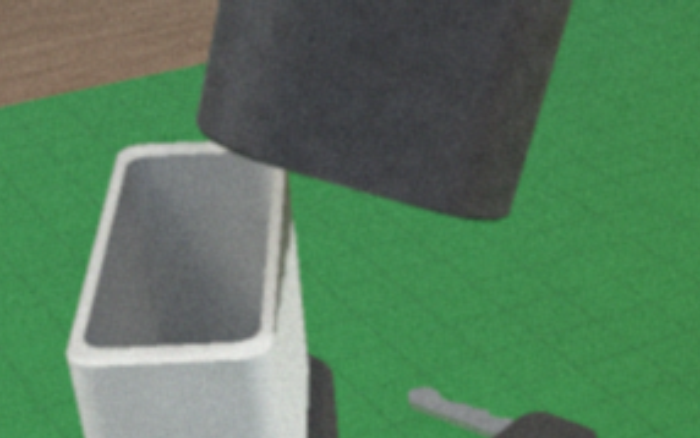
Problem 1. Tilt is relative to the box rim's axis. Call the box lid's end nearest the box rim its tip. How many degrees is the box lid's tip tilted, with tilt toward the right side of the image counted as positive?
-19°
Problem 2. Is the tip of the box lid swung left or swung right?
It's swung left.
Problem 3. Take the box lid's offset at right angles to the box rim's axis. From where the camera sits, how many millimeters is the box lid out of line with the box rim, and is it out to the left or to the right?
9 mm, to the right
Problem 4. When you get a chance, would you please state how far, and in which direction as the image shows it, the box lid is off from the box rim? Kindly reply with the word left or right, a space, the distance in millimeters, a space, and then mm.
right 9 mm
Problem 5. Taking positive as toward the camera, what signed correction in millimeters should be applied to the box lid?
+1 mm
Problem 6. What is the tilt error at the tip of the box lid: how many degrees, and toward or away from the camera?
11° toward the camera
